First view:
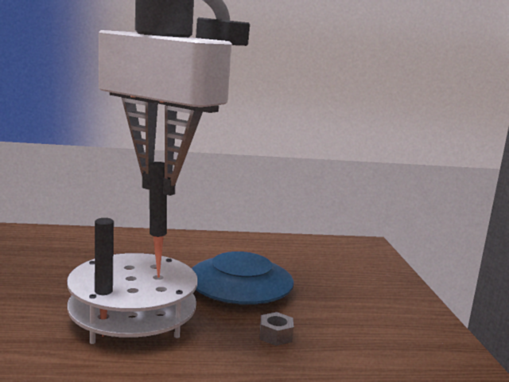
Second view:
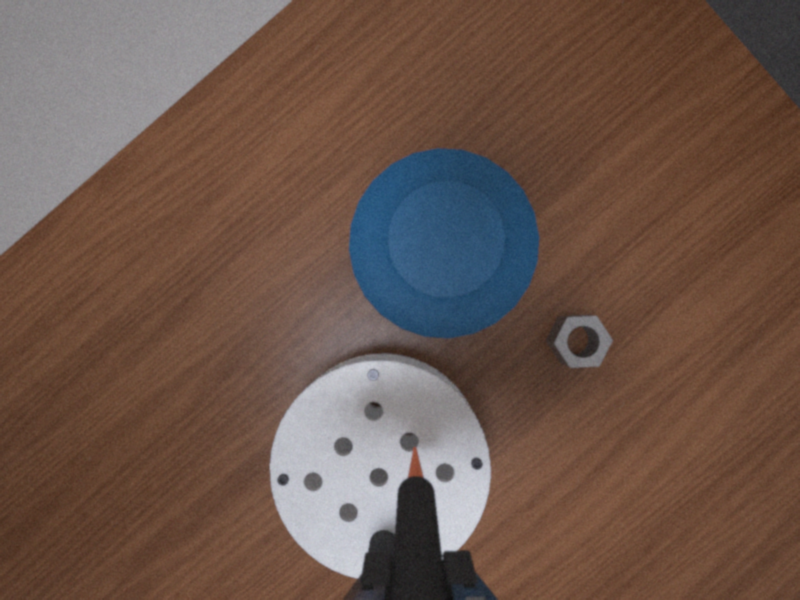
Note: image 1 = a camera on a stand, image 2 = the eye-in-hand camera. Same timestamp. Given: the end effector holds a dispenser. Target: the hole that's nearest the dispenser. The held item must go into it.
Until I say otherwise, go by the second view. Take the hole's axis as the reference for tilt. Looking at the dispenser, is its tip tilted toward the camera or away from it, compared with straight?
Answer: toward
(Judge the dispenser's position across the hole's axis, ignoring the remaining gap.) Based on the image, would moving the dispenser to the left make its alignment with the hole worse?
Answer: No
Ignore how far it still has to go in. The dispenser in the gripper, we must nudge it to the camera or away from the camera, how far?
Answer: To the camera, 3 mm.
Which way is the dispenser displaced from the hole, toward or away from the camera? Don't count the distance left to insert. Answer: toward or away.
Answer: away
